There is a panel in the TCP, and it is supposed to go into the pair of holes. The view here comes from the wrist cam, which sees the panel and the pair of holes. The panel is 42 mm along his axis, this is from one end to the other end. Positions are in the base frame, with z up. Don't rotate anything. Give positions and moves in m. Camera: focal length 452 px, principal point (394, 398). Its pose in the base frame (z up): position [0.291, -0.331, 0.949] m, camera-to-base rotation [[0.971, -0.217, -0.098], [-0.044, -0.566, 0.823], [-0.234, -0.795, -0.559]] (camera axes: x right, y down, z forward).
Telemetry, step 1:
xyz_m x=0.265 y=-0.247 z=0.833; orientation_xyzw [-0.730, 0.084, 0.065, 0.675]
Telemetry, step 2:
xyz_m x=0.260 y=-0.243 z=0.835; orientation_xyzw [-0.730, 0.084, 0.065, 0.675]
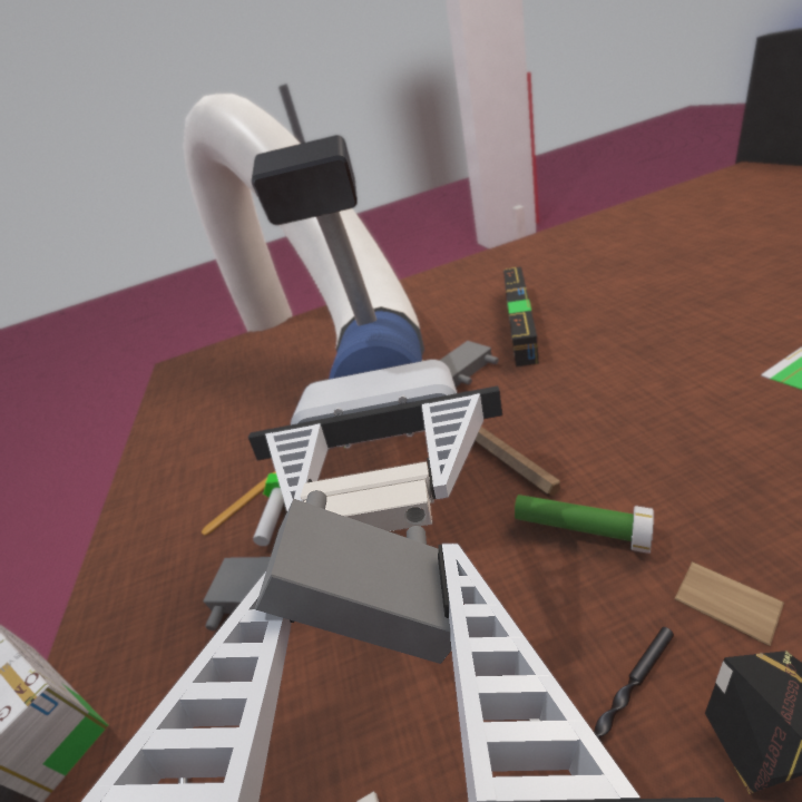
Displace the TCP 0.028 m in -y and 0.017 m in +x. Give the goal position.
x=0.277 y=-0.271 z=0.835
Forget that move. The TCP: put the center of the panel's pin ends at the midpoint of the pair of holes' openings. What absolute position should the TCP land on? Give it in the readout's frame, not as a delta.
x=0.257 y=-0.239 z=0.827
